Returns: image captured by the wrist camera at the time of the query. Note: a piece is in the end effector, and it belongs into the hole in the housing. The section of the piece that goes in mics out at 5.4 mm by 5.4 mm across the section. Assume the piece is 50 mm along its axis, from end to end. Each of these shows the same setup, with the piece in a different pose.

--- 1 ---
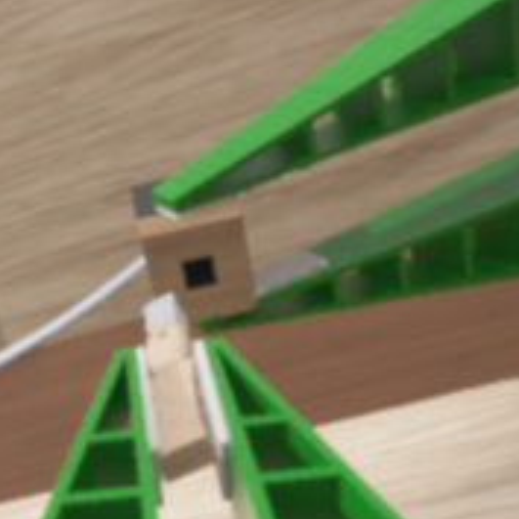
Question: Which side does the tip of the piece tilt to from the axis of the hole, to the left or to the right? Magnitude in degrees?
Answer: right, 1°
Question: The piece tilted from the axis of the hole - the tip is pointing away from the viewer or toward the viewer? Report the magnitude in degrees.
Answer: toward, 1°
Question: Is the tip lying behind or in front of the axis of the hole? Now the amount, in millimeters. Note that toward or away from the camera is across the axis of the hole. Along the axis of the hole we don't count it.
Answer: behind, 0.4 mm
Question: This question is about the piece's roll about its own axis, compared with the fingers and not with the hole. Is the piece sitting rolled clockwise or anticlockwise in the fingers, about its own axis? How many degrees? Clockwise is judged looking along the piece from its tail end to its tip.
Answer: anticlockwise, 23°

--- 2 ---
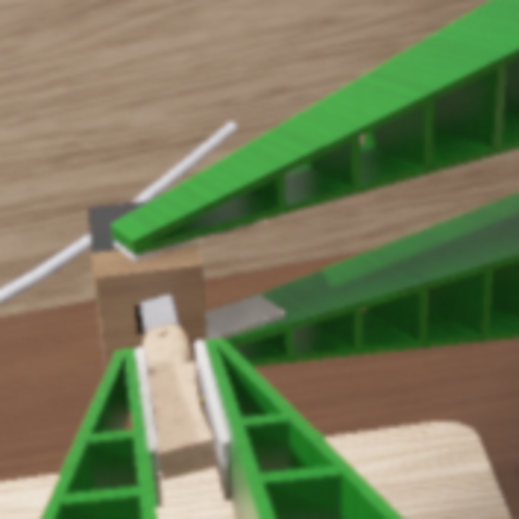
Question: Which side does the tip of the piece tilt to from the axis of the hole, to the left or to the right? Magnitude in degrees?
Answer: 0°
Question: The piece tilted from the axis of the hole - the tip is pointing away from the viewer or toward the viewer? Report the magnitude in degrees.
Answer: away, 2°
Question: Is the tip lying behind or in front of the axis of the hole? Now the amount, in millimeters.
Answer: in front, 1.4 mm
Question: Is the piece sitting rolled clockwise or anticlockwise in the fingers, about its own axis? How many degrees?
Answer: anticlockwise, 11°

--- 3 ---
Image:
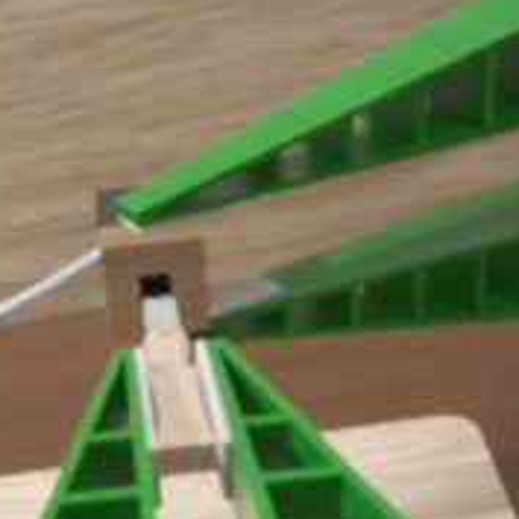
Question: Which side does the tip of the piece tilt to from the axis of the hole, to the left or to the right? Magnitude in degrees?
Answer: 0°
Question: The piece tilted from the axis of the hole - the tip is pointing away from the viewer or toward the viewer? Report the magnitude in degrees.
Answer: 0°
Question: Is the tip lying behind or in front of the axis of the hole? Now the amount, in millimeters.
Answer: 0.0 mm
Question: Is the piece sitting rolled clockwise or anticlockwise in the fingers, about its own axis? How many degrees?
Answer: 0°

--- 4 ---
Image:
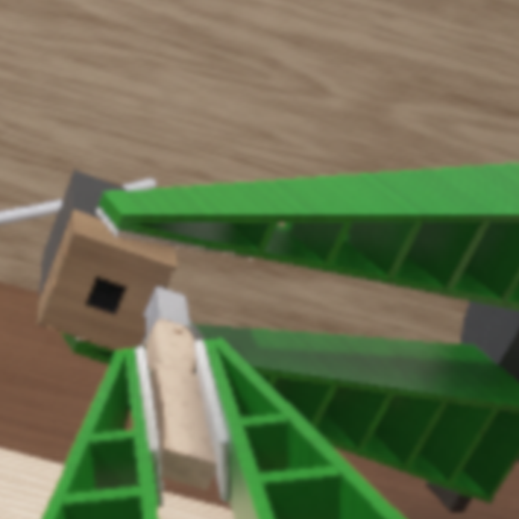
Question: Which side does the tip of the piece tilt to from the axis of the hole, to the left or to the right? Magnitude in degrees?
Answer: right, 1°
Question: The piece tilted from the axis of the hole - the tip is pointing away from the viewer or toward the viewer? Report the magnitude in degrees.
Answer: toward, 2°
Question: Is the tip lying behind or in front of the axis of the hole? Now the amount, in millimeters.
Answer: behind, 2.9 mm
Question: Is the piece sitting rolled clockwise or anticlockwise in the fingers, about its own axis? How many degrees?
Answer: clockwise, 26°

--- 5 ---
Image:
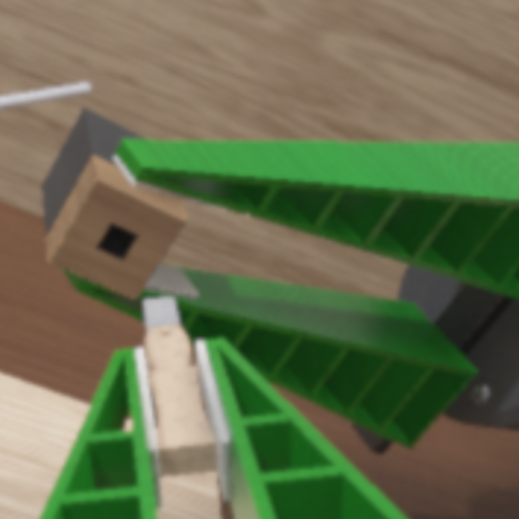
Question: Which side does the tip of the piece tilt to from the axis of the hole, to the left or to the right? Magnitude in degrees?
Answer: right, 1°
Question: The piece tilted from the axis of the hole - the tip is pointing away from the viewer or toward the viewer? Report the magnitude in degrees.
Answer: away, 8°
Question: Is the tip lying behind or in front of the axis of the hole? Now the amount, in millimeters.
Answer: behind, 7.5 mm
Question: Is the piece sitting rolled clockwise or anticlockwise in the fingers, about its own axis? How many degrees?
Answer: 0°

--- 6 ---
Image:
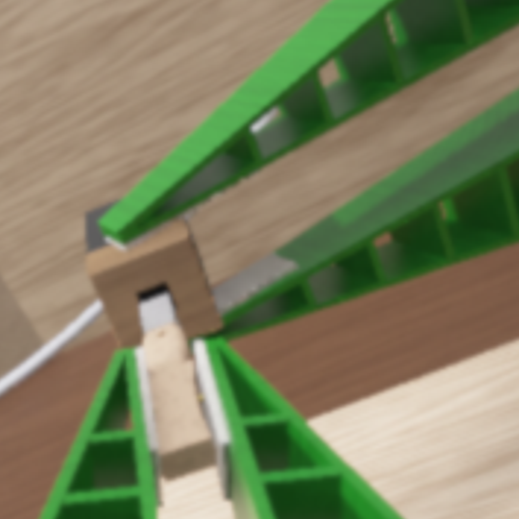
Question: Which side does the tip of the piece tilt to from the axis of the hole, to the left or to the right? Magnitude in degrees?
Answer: 0°
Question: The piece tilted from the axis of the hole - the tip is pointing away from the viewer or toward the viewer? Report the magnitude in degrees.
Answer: 0°
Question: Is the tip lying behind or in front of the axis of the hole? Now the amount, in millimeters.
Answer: behind, 0.3 mm
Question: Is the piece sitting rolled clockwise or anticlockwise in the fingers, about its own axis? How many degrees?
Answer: anticlockwise, 16°

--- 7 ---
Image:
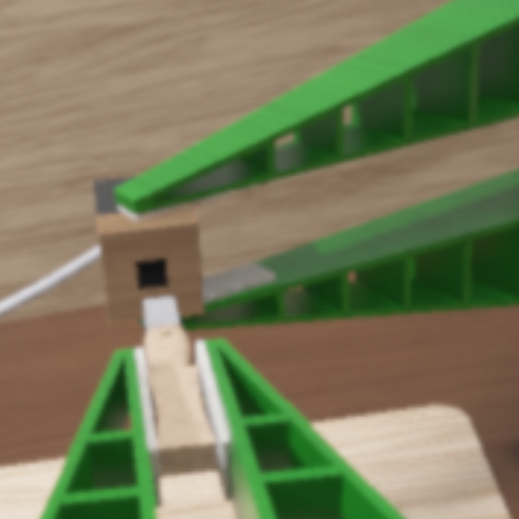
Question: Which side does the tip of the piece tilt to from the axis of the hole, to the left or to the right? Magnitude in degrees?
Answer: 0°
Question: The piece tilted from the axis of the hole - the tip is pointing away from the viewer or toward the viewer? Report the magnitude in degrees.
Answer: 0°
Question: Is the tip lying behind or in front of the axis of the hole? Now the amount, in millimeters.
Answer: in front, 0.2 mm
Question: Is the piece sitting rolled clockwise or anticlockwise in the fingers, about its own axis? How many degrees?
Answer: 0°

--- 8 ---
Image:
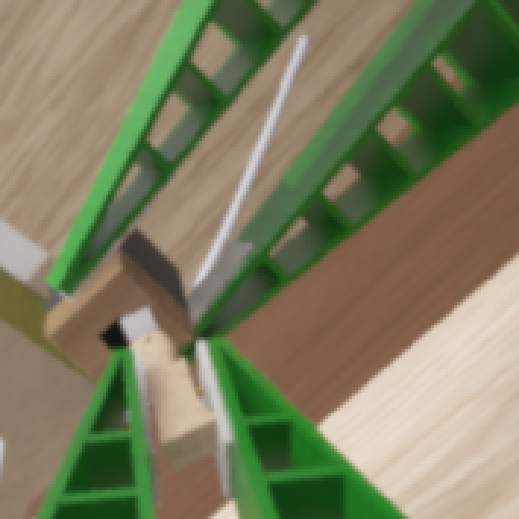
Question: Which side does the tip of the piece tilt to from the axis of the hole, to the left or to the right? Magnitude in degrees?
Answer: left, 6°
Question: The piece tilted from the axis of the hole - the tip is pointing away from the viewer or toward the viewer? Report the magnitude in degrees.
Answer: away, 4°
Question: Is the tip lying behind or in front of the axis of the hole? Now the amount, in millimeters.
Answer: in front, 2.4 mm
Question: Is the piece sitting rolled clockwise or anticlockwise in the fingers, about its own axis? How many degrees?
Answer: anticlockwise, 18°
